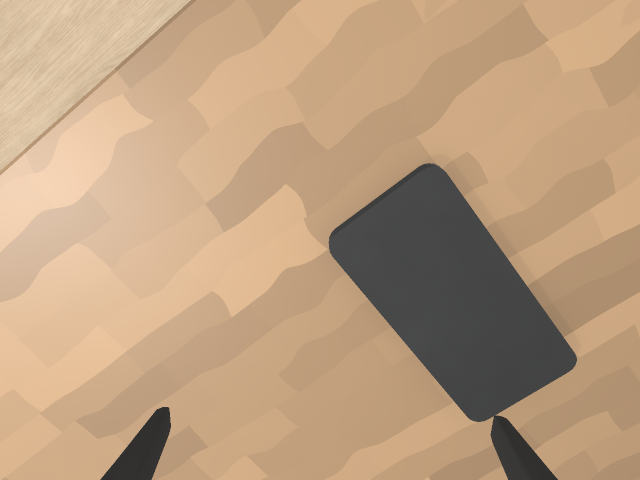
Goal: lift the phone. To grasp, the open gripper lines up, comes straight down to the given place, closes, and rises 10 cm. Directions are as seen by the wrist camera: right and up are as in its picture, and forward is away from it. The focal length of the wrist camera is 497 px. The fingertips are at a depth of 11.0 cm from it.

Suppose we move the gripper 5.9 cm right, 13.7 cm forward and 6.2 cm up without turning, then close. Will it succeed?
No.
